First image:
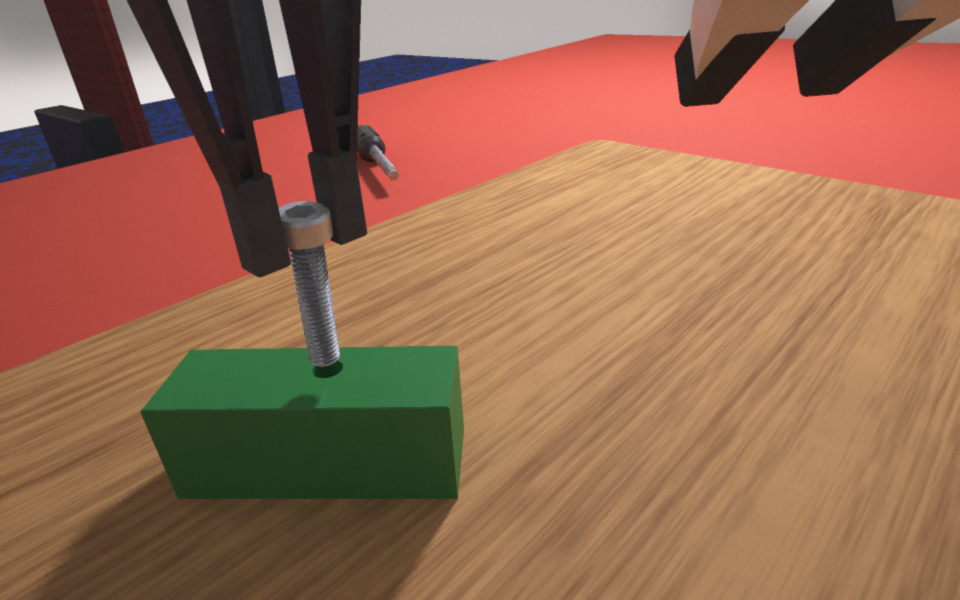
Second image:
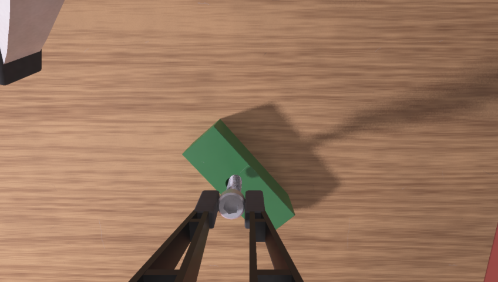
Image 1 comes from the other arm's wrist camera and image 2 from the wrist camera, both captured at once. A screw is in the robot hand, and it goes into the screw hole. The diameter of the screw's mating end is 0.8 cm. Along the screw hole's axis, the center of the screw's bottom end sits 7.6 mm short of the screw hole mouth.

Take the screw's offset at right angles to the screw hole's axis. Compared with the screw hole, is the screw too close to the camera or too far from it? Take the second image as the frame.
Too close

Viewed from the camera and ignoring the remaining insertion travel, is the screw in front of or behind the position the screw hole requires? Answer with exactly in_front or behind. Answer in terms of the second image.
in_front

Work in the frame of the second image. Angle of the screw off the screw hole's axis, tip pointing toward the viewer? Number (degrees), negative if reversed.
-6

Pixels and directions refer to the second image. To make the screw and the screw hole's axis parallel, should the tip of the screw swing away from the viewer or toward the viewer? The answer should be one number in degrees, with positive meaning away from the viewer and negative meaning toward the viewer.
-6

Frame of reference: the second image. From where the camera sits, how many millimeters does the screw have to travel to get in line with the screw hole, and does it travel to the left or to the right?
2 mm, to the left

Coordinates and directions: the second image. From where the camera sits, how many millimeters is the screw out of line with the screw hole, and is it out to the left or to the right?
2 mm, to the right
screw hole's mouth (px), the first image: (327, 368)
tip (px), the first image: (324, 357)
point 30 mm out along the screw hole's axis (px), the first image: (306, 271)
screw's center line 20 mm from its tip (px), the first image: (314, 293)
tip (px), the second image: (235, 180)
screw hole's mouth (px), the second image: (232, 183)
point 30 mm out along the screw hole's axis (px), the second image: (228, 205)
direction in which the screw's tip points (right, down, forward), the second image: [-0.01, -0.12, 0.99]
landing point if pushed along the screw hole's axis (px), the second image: (236, 176)
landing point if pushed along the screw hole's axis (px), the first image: (329, 380)

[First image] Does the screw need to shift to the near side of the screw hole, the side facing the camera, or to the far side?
far
